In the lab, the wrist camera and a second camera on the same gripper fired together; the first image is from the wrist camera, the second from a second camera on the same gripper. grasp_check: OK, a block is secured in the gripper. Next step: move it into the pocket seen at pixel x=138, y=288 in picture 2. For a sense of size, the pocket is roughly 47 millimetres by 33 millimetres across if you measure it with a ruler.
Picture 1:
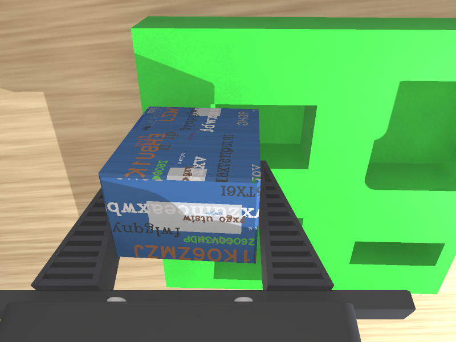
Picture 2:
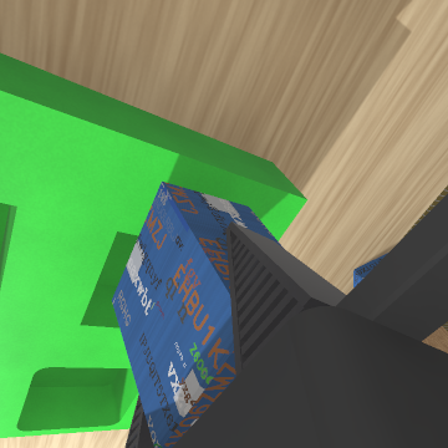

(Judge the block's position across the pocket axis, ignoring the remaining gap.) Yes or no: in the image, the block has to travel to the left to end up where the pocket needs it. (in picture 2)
Yes
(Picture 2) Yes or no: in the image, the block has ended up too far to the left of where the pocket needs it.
No
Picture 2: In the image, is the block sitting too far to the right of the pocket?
Yes
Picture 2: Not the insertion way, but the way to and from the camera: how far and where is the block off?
19 mm too close to the camera
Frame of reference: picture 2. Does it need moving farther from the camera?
Yes.
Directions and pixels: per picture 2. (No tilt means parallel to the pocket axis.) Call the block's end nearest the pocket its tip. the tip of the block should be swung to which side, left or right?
right
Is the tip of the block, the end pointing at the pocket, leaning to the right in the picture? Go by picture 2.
No
